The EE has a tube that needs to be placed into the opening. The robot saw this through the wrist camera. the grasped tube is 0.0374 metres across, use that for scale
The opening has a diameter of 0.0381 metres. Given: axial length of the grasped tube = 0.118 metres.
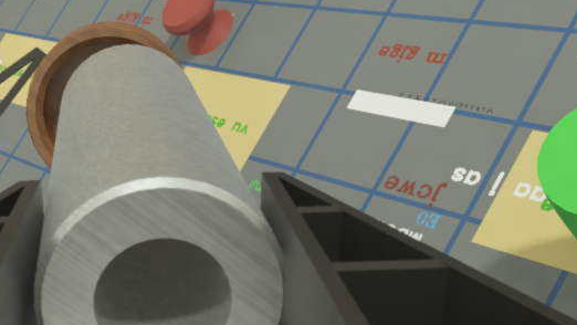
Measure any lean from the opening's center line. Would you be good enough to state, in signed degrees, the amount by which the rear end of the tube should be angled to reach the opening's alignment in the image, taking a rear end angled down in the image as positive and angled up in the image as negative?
-4°

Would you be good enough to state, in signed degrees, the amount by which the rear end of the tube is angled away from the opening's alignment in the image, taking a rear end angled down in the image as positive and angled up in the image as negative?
+4°

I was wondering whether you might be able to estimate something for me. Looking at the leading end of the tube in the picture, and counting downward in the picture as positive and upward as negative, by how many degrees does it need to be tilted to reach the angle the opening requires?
+4°

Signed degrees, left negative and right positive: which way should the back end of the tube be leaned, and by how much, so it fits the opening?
-2°

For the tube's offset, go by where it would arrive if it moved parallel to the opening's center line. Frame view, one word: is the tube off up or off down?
up

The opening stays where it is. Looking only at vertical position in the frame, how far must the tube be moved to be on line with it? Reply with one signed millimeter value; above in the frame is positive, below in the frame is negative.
-1.0 mm

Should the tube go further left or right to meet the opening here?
left

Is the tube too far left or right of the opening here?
right

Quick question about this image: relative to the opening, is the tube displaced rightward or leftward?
It's displaced rightward.
